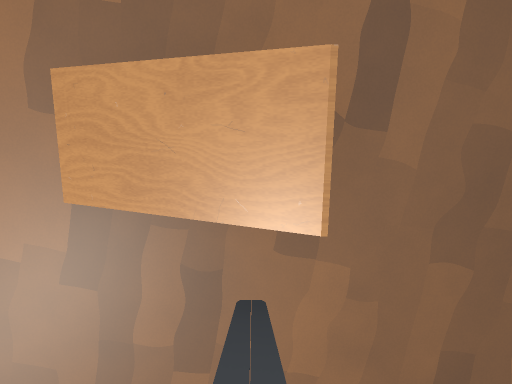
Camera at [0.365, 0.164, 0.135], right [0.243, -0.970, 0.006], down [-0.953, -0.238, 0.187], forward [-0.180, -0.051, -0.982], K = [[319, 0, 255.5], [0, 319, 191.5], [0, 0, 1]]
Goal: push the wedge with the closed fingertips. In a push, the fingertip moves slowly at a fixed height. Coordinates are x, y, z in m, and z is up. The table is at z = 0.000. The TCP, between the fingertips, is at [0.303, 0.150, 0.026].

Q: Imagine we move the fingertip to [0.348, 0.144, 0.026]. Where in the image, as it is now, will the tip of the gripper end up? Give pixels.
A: [297, 191]

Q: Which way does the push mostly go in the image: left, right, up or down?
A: up

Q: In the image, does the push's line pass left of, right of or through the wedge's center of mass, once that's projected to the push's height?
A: Right of it

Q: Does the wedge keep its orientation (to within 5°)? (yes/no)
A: no
